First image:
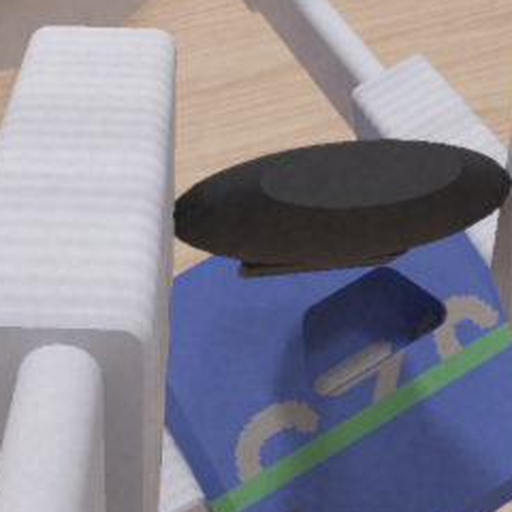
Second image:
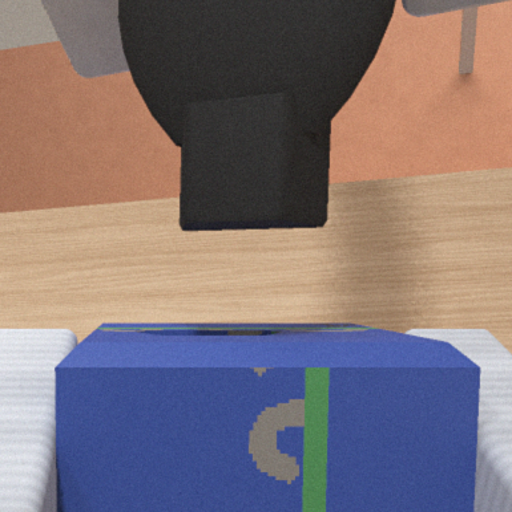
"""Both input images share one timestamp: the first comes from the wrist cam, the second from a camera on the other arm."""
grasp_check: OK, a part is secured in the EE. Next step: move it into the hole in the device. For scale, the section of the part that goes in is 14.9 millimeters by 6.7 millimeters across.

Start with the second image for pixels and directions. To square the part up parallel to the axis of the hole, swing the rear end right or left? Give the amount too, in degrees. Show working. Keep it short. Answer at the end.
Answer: Tip at (242, 225)
10 mm back along its center line: (245, 118)
If it were straight, that would be at (243, 117)
The difference has a component of 2.1 px right
At about 10.8 px/mm, that's 2.1 / 10.8 = 0.2 mm
Its rear end leans asin(0.2 / 10) = 1° that way, so its tip points left
Answer: Left, 1 degree
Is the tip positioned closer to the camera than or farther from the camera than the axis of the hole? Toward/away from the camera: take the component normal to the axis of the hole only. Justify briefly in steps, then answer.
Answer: Tip at (242, 225), hole at (210, 333)
Gap along the axis ≈ 10.8 mm
Pushed straight in, it lands at (240, 339)
Its miss has a component of 6.4 px closer to the camera
Scale that way ≈ 0.7 px/mm
Offset = 6.4 / 0.7 = 9.1 mm
Answer: Closer
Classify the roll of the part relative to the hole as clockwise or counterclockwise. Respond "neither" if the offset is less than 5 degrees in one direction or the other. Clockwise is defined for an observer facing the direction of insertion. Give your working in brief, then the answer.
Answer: Across its tip, its midline runs from (174, 227) to (315, 223)
Matched to the hole, that would run from (168, 223) to (315, 227)
So it's rolled about 24° clockwise
Answer: Clockwise
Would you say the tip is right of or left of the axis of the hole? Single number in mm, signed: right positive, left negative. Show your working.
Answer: Tip at (242, 225), hole at (210, 333)
Gap along the axis ≈ 10.8 mm
Pushed straight in, it lands at (240, 339)
Its miss has a component of 29.7 px right
Scale that way ≈ 9.8 px/mm
Offset = 29.7 / 9.8 = 3.0 mm
Answer: 3.0
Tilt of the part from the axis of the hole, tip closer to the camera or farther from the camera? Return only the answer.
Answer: Closer
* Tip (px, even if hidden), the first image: (310, 237)
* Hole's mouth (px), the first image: (364, 322)
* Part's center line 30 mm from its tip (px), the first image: (348, 190)
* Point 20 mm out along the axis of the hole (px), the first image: (394, 301)
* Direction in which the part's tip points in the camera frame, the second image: [-0.02, 1.00, 0.06]
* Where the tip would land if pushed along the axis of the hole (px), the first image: (301, 254)
